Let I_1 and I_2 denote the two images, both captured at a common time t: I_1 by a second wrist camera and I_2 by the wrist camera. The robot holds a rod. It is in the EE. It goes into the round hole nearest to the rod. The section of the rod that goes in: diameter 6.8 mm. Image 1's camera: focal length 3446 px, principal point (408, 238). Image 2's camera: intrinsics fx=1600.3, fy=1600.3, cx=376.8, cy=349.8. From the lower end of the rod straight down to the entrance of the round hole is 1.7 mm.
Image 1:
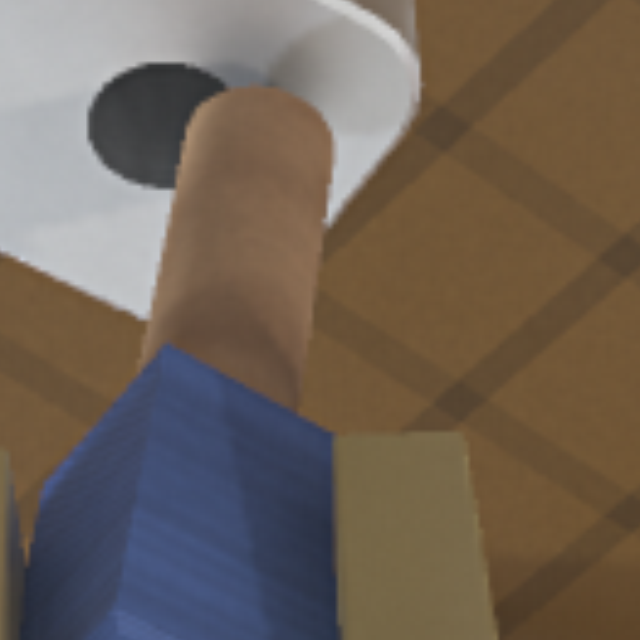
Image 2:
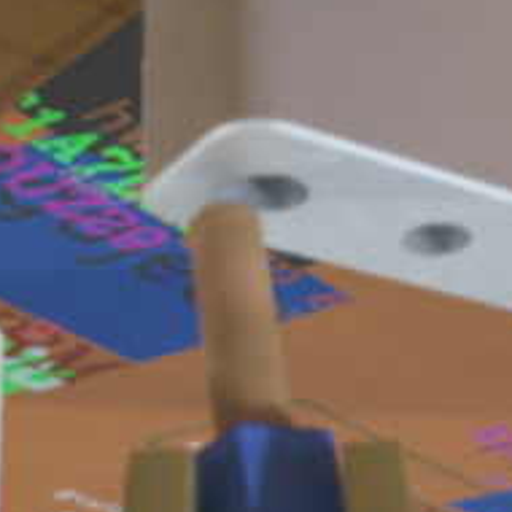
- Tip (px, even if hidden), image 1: (262, 135)
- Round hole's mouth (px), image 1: (165, 126)
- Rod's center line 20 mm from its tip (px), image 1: (212, 425)
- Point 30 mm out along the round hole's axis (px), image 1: (162, 574)
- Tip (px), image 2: (222, 214)
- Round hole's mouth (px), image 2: (270, 193)
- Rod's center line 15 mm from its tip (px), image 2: (244, 366)
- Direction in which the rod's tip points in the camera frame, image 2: [-0.17, -0.91, 0.38]
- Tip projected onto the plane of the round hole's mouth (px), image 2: (222, 197)
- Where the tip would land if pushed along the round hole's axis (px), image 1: (261, 113)
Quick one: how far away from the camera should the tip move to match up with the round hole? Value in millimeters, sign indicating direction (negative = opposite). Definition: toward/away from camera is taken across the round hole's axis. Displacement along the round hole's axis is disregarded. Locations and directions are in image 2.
-1
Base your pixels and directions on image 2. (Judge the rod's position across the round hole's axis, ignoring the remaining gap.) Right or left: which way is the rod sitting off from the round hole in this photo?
left
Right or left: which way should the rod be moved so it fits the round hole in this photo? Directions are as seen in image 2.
right
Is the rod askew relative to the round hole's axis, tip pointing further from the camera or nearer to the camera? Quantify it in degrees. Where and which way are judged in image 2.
1 degree further
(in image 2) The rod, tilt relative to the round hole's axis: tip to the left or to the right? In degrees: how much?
7 degrees left
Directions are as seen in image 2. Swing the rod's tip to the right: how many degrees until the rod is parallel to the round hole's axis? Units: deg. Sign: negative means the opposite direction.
7
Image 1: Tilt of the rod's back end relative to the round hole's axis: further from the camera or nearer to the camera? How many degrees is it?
1 degree further
